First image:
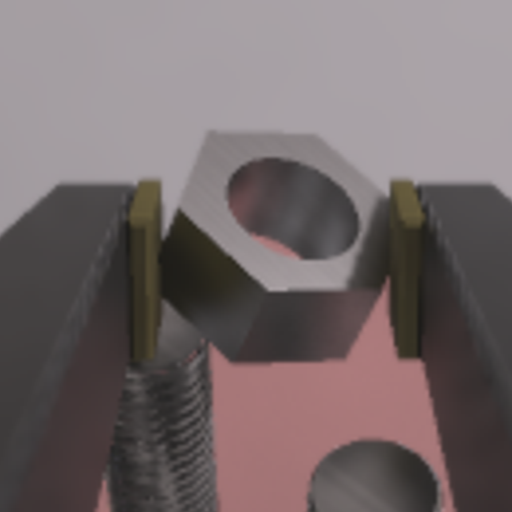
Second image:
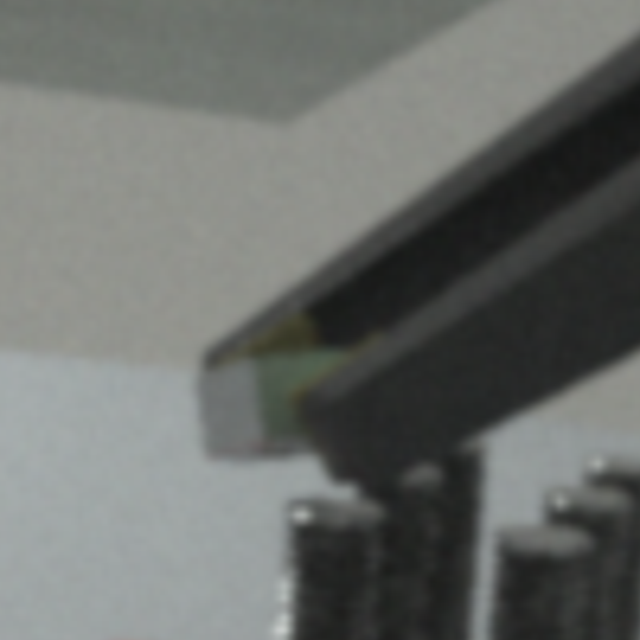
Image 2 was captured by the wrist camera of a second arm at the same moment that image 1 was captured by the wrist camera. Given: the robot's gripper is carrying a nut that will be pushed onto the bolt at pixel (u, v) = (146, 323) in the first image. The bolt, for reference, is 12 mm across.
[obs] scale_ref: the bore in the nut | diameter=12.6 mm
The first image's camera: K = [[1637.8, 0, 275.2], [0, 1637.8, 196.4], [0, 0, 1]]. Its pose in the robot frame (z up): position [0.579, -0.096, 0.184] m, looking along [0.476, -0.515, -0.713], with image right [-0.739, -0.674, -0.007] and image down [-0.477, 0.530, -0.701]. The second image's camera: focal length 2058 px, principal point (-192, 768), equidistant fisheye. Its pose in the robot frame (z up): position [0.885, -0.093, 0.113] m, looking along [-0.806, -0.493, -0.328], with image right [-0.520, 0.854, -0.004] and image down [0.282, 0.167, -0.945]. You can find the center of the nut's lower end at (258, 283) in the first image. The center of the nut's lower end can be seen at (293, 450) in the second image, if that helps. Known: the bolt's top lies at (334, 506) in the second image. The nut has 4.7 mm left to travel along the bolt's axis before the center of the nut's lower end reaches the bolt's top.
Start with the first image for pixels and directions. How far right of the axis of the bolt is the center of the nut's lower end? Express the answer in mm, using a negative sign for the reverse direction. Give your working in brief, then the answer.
Lower end at (258, 283), bolt at (146, 323)
Gap along the axis ≈ 4.7 mm
Pushed straight on, it lands at (259, 316)
Its miss has a component of 113.0 px right
Scale that way ≈ 10.57 px/mm
Offset = 113.0 / 10.57 = 10.7 mm
So: 10.7
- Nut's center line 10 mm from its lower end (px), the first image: (293, 209)
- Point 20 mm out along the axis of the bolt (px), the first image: (131, 172)
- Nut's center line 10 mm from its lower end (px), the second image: (283, 369)
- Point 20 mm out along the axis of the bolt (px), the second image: (343, 337)
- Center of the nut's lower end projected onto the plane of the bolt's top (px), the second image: (291, 488)
